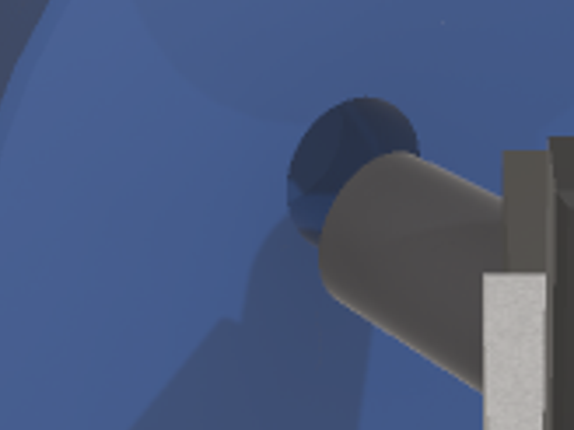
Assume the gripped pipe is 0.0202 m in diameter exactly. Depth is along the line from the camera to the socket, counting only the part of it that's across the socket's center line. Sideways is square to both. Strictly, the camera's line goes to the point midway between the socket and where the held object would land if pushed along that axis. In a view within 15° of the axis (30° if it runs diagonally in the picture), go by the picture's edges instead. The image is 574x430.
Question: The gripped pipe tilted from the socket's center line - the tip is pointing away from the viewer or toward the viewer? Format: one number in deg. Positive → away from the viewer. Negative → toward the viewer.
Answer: -10

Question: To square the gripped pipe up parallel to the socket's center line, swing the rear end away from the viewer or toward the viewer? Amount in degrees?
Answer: Toward, 10 deg

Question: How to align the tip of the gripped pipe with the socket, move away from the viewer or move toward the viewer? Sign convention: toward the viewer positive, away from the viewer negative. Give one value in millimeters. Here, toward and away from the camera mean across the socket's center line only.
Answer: 0.0

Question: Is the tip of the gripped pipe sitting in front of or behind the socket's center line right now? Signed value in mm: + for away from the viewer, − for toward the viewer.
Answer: 0.0

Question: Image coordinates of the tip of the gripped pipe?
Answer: [380, 228]

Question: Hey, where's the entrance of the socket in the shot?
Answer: [355, 174]

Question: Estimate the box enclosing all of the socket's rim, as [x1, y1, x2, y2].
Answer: [286, 97, 419, 252]

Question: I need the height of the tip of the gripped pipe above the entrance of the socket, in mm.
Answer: 10.0 mm

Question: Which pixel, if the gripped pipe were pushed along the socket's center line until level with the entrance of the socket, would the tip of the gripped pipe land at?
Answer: [338, 204]

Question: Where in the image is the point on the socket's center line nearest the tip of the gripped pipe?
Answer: [397, 196]

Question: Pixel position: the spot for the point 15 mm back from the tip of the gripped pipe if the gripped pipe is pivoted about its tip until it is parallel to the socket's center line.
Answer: [450, 269]
